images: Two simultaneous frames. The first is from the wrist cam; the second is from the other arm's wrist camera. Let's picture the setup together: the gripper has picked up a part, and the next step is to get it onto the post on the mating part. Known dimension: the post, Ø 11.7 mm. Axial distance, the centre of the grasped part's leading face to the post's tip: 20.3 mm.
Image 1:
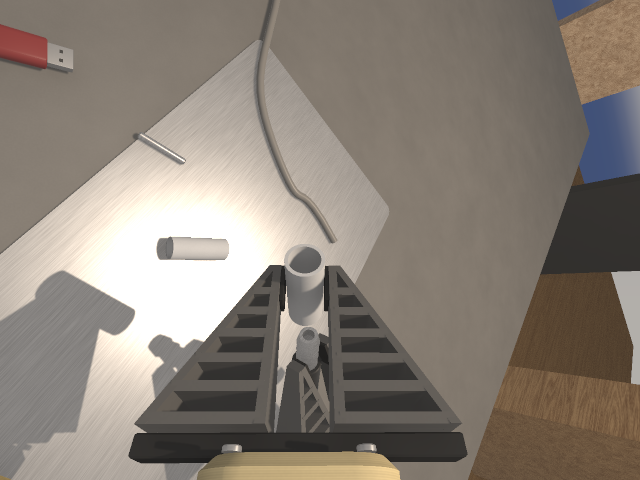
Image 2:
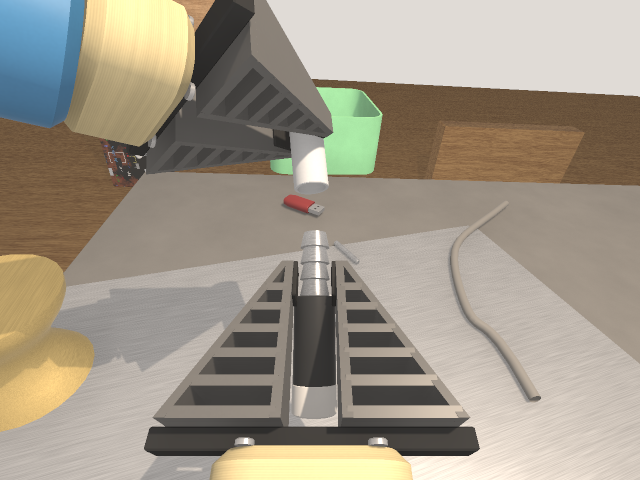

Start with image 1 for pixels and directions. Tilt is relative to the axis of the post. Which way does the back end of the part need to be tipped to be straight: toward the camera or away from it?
The back end needs to be tipped away from the camera.
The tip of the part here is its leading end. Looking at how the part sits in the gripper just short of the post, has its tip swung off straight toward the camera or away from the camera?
Its tip has swung 5.6° away from the camera.
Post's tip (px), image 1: (308, 335)
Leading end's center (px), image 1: (305, 310)
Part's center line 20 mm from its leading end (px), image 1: (305, 286)
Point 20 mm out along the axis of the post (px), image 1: (310, 311)
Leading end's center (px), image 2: (311, 188)
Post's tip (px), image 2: (315, 233)
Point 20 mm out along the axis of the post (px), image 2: (315, 187)
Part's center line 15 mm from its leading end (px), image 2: (308, 156)
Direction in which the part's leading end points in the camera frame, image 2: [0.10, 0.97, -0.22]
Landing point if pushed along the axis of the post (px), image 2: (311, 234)
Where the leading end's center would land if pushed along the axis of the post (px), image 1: (303, 335)
